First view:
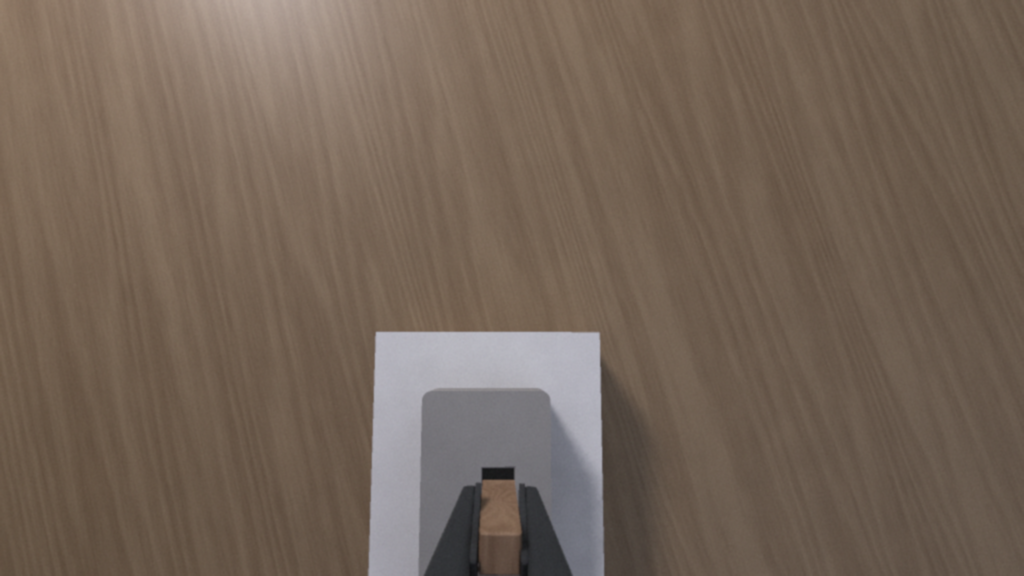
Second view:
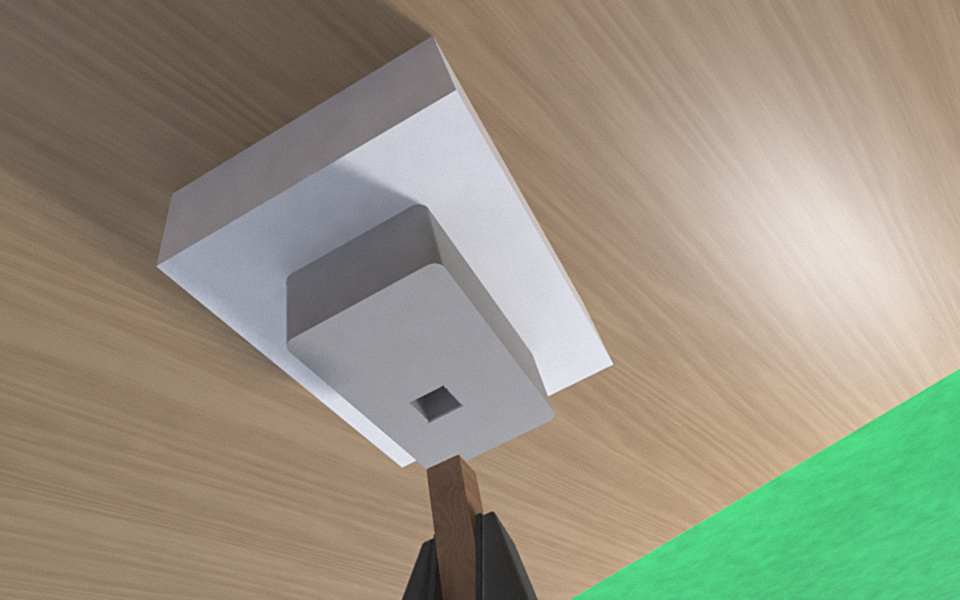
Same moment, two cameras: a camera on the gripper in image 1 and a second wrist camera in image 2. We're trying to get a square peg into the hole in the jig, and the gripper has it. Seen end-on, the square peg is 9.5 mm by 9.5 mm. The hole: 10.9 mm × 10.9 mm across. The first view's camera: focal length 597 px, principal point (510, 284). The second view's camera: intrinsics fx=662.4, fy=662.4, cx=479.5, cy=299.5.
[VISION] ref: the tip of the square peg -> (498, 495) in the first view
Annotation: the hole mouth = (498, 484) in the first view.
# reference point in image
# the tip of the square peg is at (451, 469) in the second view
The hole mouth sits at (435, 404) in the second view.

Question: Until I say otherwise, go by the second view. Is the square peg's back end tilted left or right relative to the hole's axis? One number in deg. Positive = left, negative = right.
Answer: +2

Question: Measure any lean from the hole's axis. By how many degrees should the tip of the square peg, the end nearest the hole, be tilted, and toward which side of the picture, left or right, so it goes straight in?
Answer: 2° to the left

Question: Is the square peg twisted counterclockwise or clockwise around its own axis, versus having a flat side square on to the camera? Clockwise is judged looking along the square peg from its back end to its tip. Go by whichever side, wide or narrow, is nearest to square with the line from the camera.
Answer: Counterclockwise

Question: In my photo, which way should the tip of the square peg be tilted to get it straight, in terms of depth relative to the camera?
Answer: Toward the camera

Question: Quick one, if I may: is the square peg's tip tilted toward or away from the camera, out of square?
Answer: Away

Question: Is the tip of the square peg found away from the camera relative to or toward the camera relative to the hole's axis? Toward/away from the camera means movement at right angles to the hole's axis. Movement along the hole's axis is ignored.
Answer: Away
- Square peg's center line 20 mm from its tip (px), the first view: (499, 518)
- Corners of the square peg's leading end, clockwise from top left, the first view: (484, 480), (512, 481), (512, 510), (483, 510)
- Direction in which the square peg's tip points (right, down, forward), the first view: [-0.03, 0.05, 1.00]
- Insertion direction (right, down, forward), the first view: [-0.02, 0.13, 0.99]
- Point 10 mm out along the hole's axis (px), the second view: (442, 433)
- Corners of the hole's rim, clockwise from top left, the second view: (409, 403), (443, 386), (461, 405), (428, 422)
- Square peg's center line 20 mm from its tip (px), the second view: (462, 538)
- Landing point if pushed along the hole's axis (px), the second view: (437, 406)
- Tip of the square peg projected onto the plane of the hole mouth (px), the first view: (498, 481)

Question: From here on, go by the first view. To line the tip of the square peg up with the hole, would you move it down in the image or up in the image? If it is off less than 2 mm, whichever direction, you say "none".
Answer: none
